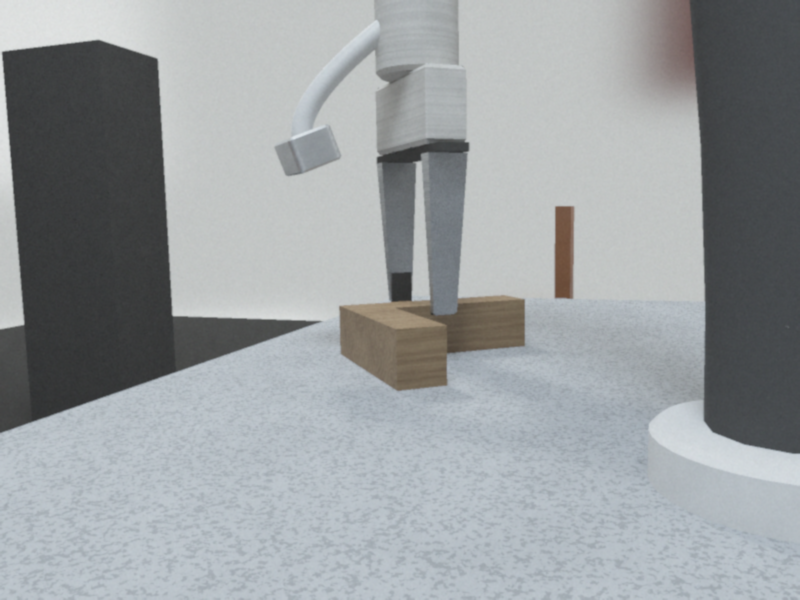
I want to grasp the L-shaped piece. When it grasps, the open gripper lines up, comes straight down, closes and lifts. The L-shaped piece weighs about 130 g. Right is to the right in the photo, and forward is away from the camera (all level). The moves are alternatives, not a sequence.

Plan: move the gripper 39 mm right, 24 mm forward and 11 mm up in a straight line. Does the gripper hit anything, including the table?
No

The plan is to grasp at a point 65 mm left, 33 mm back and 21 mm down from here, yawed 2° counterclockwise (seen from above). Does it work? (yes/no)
no

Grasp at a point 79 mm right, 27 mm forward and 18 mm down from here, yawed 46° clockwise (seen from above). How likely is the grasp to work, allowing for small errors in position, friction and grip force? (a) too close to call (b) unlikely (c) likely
b

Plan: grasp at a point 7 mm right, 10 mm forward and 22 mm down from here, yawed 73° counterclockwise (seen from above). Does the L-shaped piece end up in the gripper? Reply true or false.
false

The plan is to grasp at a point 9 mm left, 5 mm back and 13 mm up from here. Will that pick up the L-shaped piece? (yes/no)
no

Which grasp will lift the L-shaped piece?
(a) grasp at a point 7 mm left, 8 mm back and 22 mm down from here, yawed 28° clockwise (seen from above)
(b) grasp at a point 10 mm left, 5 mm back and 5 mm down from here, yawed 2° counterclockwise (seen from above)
(b)

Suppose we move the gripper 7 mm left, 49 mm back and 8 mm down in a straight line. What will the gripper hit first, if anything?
The L-shaped piece

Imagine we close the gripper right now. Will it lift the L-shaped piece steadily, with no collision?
Yes.

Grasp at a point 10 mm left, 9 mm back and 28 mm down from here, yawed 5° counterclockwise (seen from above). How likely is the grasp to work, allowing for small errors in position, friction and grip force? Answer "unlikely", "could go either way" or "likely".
likely

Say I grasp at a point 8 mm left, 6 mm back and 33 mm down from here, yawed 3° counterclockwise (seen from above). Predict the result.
A finger hits the table on the way in.
